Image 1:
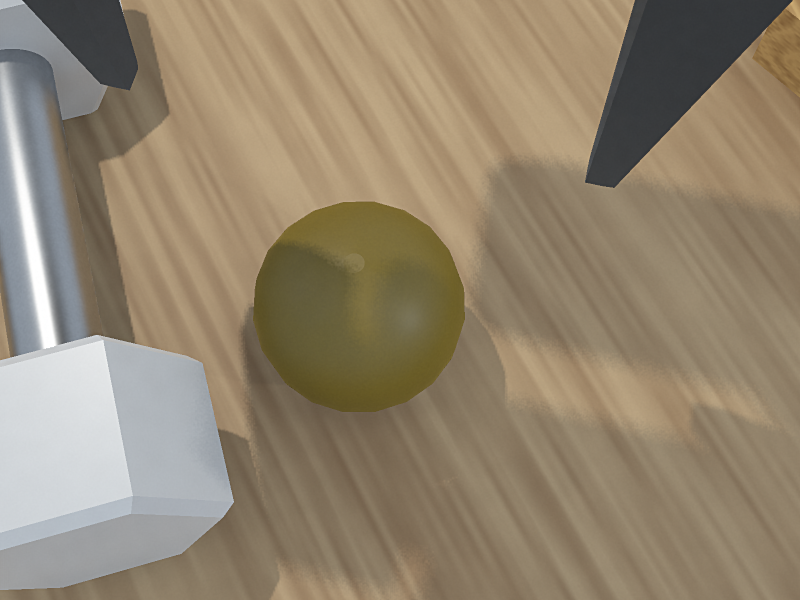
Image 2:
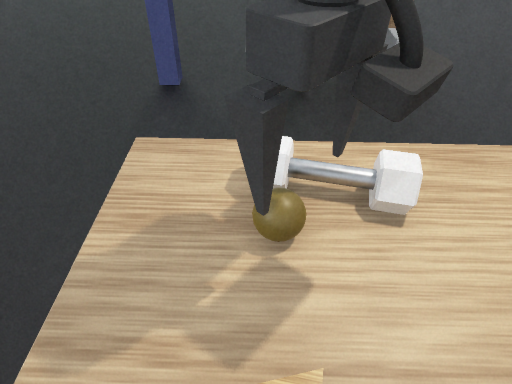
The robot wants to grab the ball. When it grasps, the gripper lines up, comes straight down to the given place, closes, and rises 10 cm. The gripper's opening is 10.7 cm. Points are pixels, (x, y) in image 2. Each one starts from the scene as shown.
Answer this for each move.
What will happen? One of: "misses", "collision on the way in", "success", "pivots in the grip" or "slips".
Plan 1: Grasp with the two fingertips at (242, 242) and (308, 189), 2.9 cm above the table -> success
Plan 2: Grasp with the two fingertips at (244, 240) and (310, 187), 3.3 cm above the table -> success
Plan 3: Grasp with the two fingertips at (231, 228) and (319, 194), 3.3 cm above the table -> success
